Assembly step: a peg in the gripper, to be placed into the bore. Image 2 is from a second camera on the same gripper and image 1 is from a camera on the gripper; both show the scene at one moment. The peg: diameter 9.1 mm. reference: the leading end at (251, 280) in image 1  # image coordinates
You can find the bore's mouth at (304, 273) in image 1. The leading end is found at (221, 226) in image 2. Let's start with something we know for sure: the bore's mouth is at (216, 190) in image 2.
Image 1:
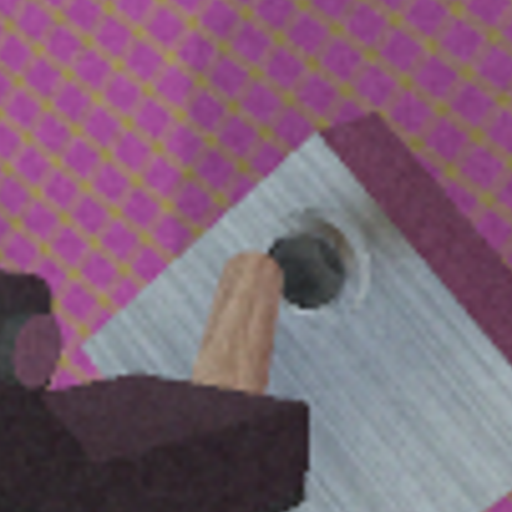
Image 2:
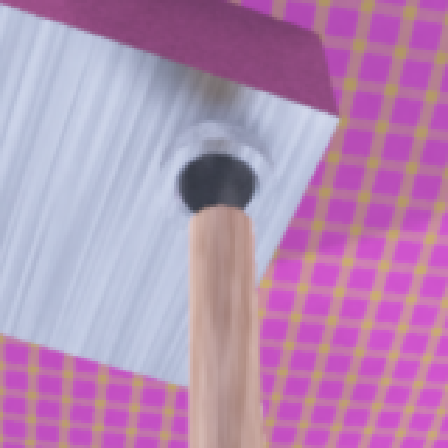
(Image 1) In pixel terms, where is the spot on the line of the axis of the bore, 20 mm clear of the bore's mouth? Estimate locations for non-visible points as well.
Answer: (257, 304)

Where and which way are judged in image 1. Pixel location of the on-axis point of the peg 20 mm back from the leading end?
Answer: (239, 336)

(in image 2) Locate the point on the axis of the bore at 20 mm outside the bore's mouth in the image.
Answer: (216, 266)

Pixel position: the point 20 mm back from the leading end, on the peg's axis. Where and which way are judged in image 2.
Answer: (224, 350)

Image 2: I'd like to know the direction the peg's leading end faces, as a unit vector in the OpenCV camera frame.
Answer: [-0.02, -0.76, 0.65]

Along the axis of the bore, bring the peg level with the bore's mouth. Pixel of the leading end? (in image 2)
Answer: (220, 171)

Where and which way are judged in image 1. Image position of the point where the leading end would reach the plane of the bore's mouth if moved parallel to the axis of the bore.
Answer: (288, 258)

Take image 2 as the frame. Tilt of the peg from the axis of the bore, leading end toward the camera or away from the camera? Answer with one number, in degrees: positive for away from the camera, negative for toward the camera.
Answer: -19

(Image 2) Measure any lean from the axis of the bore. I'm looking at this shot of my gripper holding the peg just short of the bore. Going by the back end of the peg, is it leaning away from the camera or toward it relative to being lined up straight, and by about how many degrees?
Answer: Away from the camera, 19°

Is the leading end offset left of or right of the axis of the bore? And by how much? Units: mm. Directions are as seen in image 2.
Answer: right, 0.6 mm

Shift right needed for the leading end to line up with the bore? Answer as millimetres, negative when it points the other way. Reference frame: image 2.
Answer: -0.6

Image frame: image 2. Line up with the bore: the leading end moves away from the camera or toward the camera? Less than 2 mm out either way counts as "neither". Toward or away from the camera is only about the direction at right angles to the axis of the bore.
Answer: away

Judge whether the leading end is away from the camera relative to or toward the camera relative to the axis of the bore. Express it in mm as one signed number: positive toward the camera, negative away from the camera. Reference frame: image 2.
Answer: 3.4

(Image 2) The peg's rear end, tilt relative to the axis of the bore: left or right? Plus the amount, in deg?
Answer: right, 1 degree

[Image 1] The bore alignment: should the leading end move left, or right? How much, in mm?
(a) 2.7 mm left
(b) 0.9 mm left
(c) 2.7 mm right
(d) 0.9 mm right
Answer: c

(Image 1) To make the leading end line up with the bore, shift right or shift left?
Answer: right
